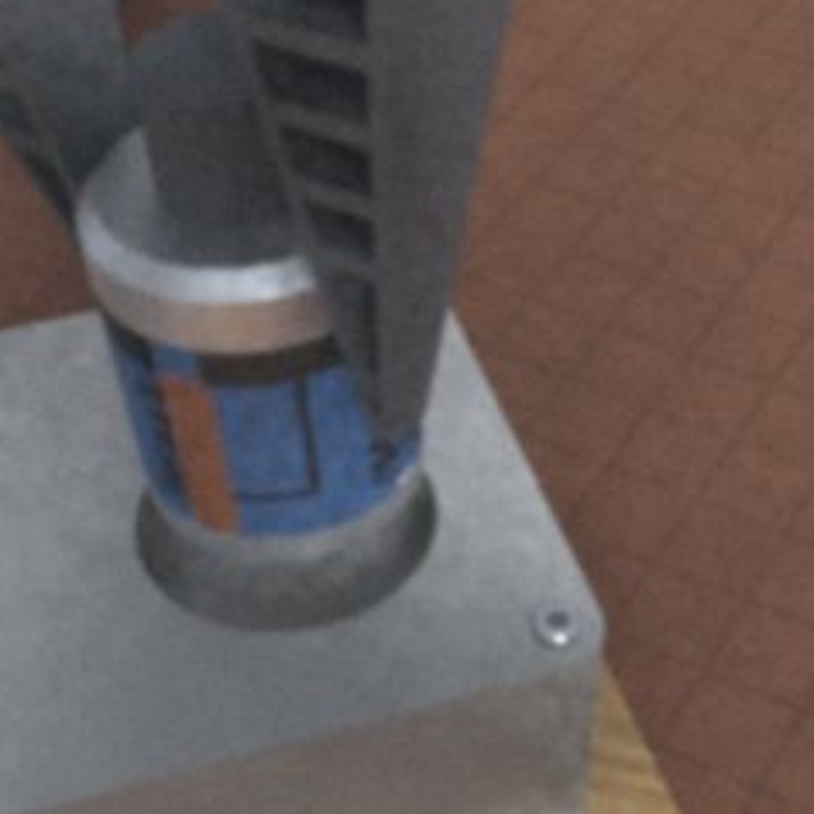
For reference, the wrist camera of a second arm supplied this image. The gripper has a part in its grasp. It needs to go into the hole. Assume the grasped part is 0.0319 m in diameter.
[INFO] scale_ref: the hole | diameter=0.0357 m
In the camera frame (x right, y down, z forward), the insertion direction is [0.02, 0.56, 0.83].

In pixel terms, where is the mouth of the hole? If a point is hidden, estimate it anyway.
(286, 515)
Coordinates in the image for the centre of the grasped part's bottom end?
(288, 472)
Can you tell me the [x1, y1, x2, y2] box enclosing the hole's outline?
[134, 411, 437, 632]
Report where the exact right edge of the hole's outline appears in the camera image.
(435, 496)
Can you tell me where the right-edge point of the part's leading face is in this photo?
(407, 455)
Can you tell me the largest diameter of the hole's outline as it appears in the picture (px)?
304
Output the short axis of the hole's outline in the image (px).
218
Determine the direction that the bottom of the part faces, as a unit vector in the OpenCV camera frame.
[0.04, 0.57, 0.82]
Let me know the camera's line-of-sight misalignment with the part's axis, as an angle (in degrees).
47
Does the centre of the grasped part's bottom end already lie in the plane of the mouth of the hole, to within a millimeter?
No
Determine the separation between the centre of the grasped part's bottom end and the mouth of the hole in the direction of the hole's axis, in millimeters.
4.3
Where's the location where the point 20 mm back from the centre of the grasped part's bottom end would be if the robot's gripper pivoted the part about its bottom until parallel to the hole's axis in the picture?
(268, 332)
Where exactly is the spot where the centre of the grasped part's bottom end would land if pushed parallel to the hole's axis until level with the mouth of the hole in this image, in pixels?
(292, 498)
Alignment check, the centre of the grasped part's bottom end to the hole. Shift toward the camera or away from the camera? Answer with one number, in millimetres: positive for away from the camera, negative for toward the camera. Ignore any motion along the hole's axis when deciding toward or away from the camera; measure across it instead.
-2.6
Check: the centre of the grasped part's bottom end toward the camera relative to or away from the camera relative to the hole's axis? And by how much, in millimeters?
2.6 mm away
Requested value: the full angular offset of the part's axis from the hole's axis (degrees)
1
